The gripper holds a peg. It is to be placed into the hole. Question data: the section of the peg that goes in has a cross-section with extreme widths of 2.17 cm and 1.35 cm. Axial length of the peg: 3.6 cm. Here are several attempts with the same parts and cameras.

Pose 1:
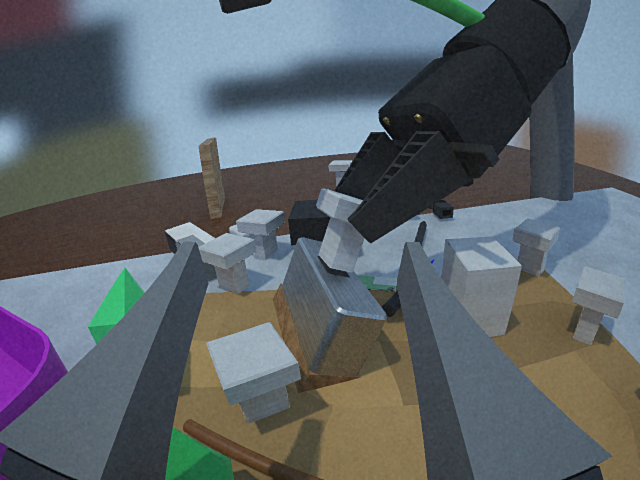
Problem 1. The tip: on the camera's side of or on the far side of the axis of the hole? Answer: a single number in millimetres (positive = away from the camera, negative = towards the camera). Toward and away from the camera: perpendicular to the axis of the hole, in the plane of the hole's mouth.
-2.5
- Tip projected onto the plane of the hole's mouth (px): [333, 267]
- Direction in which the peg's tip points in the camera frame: [-0.30, 0.94, 0.18]

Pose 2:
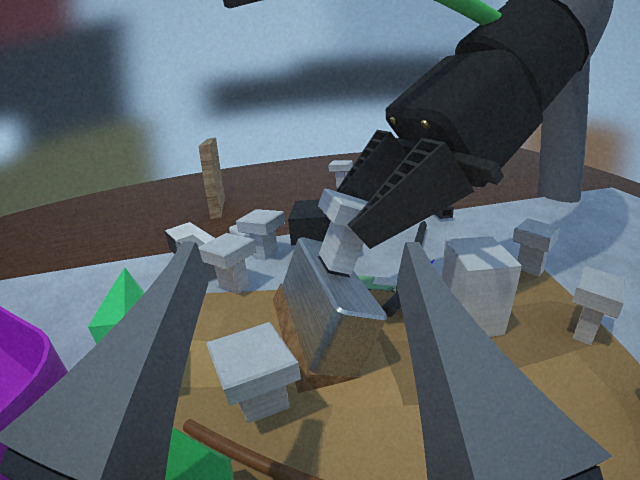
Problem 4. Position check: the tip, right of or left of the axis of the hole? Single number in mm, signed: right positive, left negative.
0.0
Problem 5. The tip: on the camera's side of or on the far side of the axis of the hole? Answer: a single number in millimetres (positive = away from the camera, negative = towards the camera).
0.0
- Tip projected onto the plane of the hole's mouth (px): [333, 266]
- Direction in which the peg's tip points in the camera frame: [-0.33, 0.90, 0.27]

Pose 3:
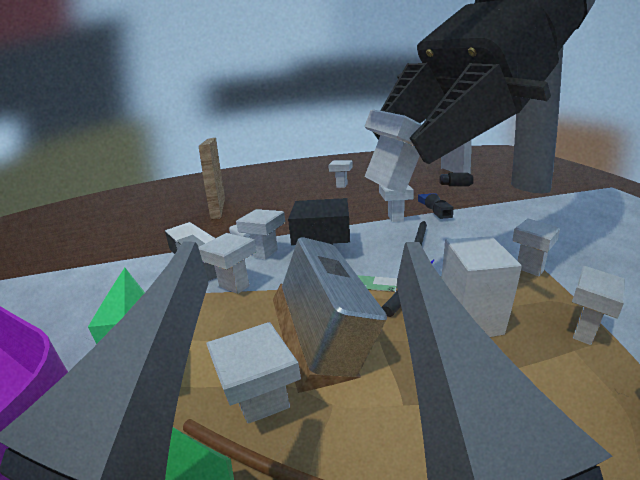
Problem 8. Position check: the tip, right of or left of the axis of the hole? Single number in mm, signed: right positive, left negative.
9.5
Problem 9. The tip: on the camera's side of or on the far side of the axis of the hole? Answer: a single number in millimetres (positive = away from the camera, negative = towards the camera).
6.0
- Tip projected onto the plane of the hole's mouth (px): [350, 269]
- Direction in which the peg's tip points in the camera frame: [-0.34, 0.89, 0.29]

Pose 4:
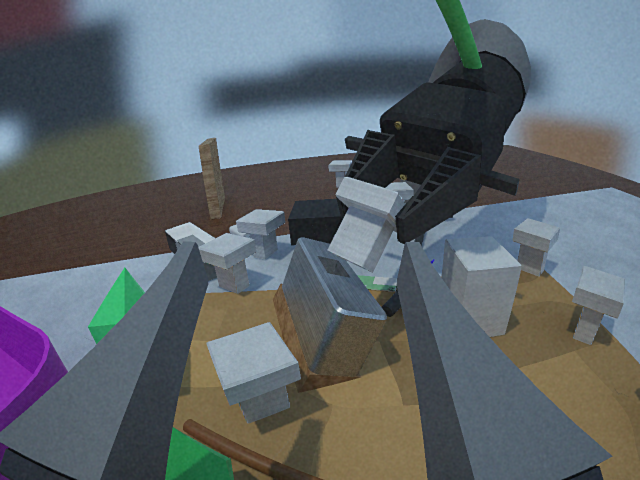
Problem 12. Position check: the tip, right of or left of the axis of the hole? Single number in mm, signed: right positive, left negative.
7.1
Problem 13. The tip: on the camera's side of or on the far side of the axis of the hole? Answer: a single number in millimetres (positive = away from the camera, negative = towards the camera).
-18.5
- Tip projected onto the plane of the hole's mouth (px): [341, 282]
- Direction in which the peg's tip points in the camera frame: [-0.45, 0.89, -0.06]

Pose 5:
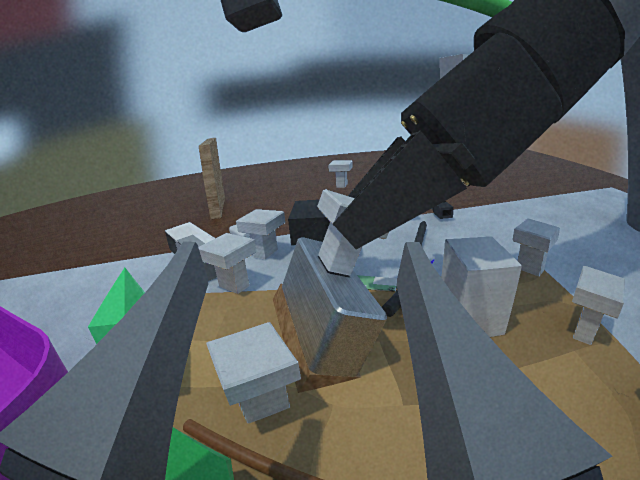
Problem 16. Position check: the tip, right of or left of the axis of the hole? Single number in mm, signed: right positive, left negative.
-0.1
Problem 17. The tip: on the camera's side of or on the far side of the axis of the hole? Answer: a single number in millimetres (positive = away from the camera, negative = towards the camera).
0.0
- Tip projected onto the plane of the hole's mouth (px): [333, 266]
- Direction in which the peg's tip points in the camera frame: [-0.33, 0.90, 0.27]

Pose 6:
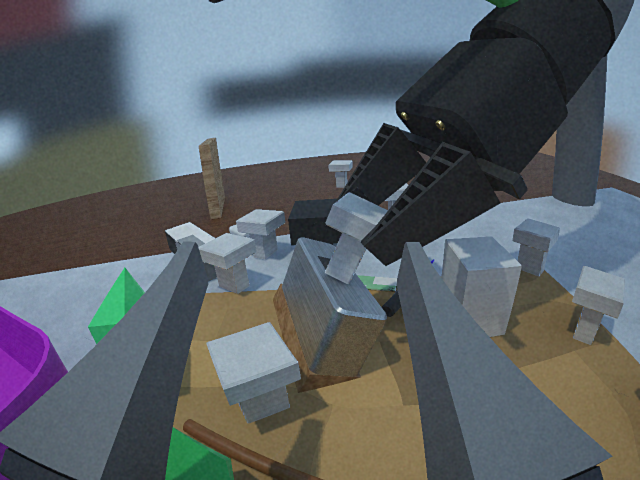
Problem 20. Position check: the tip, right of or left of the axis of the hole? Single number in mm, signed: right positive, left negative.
4.9
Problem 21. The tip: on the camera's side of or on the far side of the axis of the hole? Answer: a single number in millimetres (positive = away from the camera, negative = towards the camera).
-7.8
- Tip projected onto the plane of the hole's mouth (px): [340, 274]
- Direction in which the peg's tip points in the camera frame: [-0.35, 0.85, 0.39]

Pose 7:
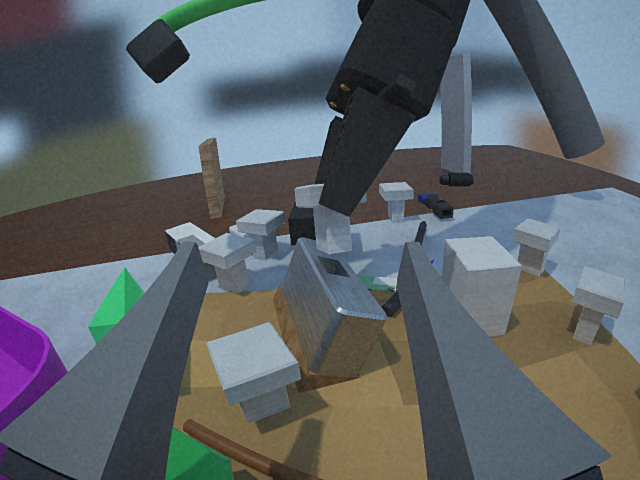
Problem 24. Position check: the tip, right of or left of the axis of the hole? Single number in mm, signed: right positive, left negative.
-3.2
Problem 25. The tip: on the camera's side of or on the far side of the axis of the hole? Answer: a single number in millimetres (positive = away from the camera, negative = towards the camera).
3.6
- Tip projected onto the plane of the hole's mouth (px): [328, 262]
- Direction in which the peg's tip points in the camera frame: [0.09, 0.99, 0.13]

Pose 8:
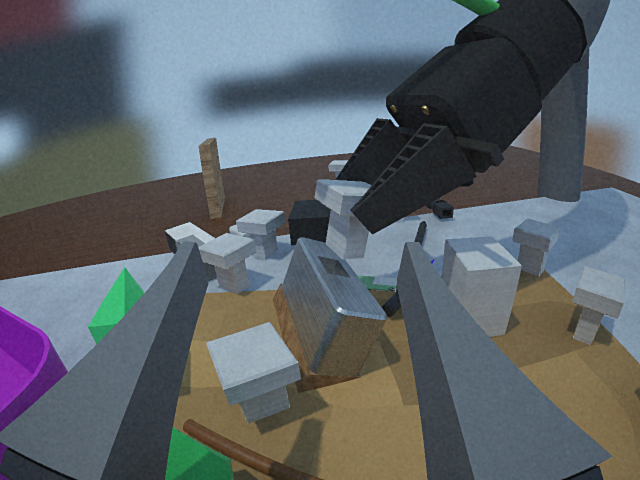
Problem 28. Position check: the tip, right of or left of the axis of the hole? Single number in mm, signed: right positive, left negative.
2.3
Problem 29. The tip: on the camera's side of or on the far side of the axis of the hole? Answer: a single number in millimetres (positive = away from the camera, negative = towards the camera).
3.5
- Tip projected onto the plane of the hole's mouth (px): [338, 266]
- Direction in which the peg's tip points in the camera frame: [-0.14, 0.93, 0.34]
